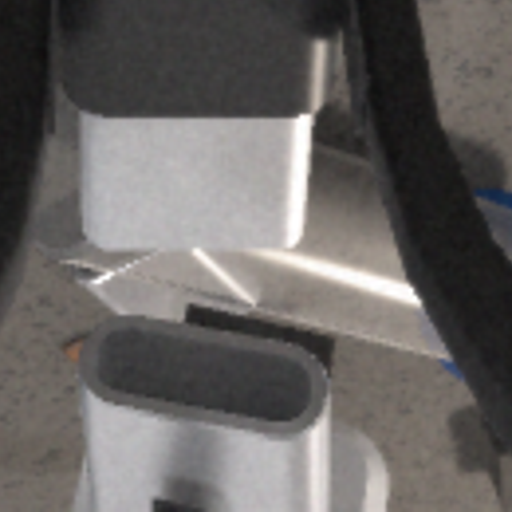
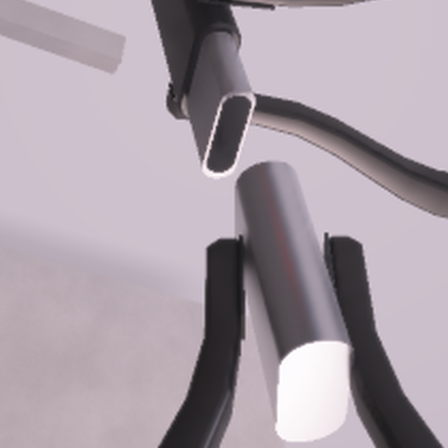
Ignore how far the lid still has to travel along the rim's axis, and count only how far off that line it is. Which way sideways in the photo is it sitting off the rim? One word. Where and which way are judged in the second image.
right

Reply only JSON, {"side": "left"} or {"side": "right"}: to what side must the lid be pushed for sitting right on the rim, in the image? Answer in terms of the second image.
{"side": "left"}

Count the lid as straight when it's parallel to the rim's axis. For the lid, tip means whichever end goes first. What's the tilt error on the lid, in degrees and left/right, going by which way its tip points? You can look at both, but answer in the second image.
2° right

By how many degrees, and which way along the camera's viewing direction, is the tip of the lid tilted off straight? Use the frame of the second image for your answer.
3° toward the camera

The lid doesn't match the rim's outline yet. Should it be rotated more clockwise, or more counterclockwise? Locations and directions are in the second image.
It should be rotated more clockwise.

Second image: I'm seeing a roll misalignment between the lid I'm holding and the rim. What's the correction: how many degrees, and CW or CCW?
14° CW

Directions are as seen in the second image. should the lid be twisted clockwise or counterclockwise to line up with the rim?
clockwise

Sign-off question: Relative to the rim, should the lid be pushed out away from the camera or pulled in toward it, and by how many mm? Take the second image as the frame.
In toward the camera, 2 mm

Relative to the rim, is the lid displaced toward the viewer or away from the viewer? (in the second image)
Away from the viewer
